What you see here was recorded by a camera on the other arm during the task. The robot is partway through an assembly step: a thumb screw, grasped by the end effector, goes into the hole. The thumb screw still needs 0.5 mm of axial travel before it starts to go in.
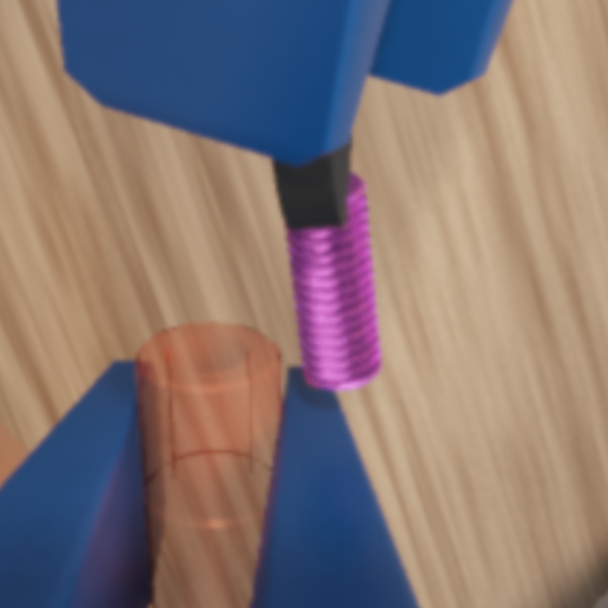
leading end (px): [342, 370]
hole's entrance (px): [208, 352]
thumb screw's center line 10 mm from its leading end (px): [329, 250]
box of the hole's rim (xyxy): [166, 333, 249, 372]
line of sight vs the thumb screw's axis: 58 degrees
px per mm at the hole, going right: 13.3

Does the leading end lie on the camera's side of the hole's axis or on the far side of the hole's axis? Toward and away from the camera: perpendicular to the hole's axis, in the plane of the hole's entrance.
camera's side

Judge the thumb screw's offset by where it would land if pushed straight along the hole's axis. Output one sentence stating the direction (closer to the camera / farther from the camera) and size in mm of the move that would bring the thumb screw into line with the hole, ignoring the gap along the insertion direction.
Move it 3.9 mm farther from the camera.

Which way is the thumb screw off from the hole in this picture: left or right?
right

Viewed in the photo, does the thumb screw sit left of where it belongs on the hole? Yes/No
No

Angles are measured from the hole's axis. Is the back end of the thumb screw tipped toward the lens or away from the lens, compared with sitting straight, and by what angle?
Toward the lens, 3°

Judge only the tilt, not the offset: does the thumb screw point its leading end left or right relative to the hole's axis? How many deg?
6 degrees right
